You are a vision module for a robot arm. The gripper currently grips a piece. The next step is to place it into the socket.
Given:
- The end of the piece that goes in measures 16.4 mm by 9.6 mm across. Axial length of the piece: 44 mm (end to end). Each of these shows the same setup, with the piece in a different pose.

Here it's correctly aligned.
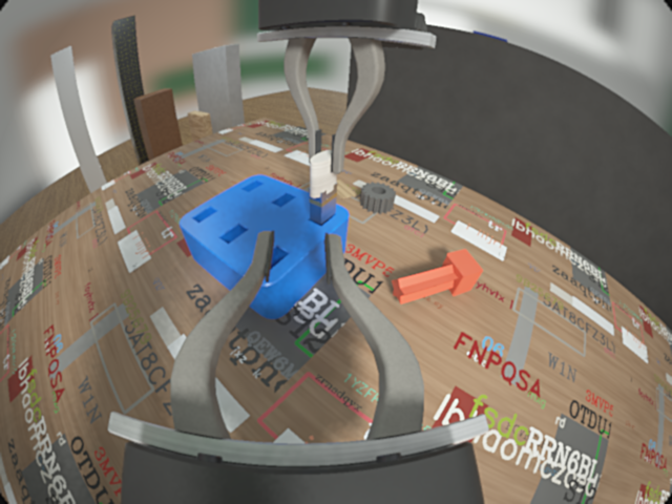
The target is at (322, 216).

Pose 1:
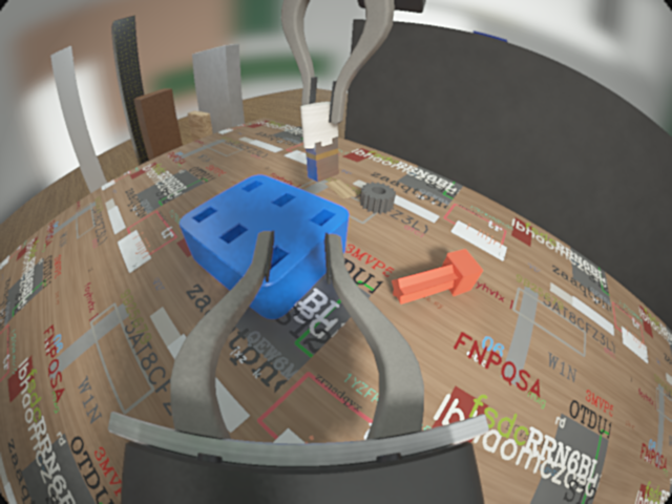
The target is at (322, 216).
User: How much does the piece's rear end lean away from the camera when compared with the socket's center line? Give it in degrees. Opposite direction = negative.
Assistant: +4
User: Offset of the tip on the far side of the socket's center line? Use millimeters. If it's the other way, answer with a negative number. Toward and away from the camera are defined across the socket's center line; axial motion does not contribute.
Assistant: +0.2
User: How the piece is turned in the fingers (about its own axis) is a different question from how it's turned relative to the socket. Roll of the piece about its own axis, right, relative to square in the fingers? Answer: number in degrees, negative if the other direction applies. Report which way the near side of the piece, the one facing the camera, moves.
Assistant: -18

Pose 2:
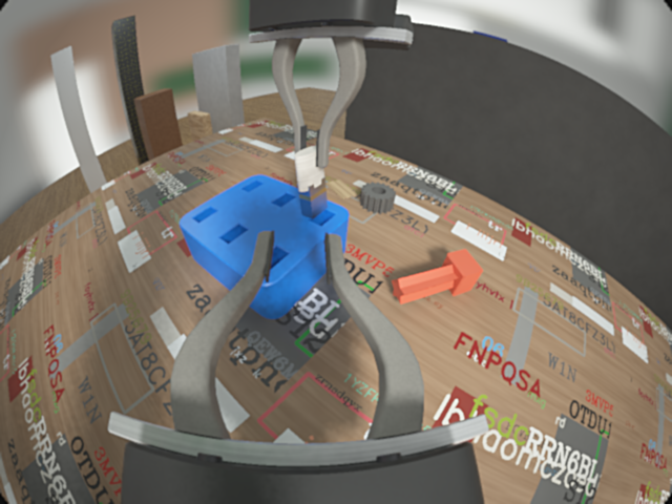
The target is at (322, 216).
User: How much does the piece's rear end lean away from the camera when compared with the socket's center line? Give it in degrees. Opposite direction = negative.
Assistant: +4
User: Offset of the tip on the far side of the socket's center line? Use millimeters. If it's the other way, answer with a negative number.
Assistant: +4.3
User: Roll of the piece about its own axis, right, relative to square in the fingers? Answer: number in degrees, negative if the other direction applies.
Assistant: 0

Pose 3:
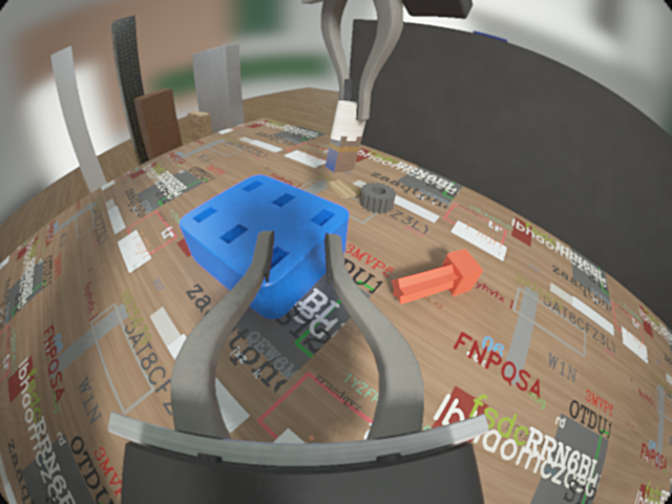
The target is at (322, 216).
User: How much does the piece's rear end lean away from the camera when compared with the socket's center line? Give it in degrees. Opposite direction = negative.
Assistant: +5
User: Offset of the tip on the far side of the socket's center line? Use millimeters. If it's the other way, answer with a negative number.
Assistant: +12.9
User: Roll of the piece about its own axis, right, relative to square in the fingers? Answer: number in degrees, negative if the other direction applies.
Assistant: 0

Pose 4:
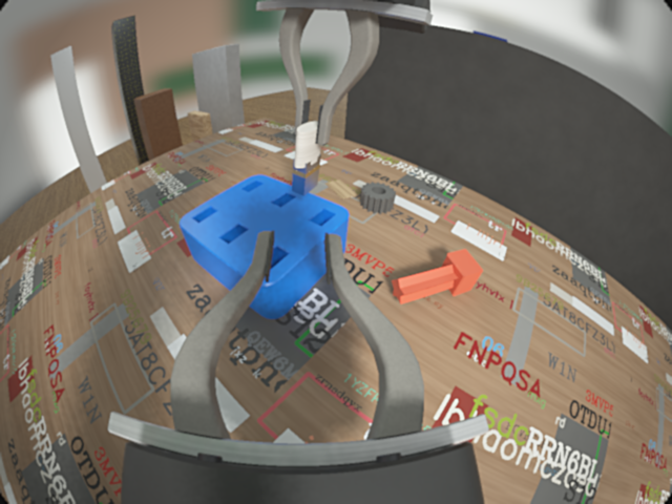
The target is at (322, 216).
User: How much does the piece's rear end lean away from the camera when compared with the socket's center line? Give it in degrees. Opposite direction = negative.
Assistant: -4
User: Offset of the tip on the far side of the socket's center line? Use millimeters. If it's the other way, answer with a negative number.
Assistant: +9.0
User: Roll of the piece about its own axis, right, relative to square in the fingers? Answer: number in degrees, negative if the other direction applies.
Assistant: +7

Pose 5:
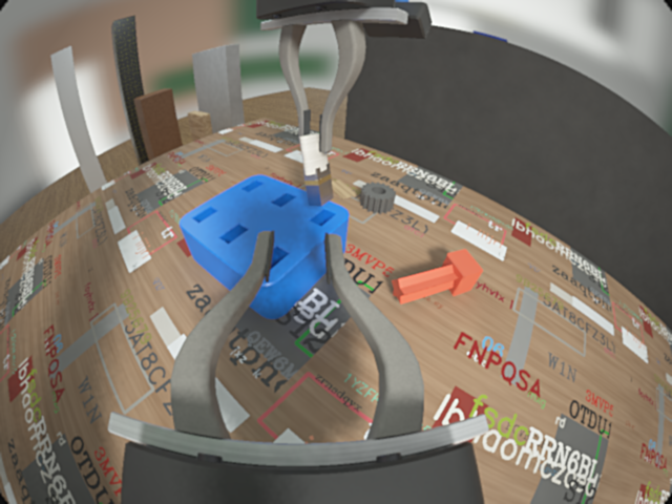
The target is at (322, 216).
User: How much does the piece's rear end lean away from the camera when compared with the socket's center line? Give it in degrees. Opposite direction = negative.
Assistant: +15
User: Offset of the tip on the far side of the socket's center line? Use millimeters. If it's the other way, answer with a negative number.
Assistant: +1.5
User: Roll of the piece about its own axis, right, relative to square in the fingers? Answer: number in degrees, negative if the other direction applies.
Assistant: +17

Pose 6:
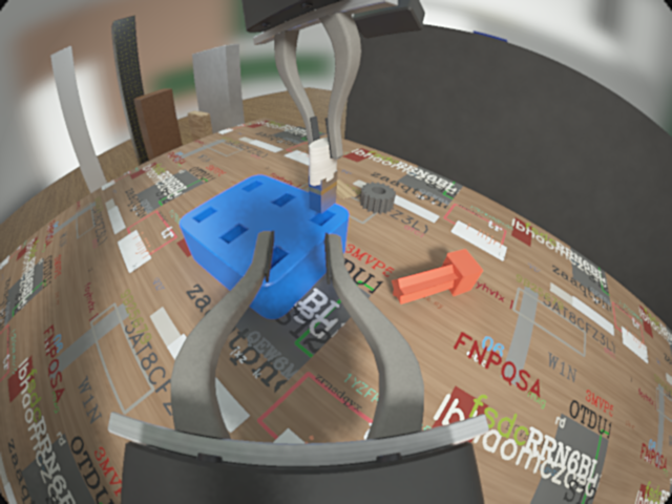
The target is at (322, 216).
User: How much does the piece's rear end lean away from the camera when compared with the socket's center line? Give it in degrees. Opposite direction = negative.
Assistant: 0
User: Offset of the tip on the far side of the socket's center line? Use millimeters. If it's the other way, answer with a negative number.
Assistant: -0.1
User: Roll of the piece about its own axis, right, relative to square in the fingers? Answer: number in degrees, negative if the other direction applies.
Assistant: +11

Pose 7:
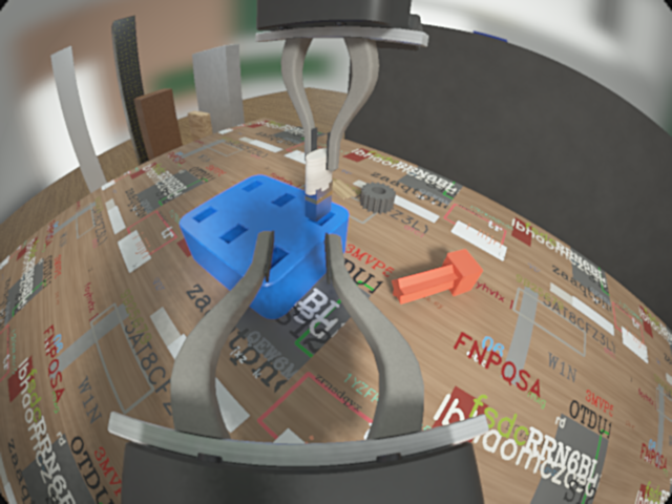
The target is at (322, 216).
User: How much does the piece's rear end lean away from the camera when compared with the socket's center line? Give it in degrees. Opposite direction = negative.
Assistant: +1
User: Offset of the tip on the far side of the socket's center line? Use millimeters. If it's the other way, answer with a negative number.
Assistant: +2.0
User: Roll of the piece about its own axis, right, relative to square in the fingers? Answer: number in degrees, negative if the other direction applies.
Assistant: 0
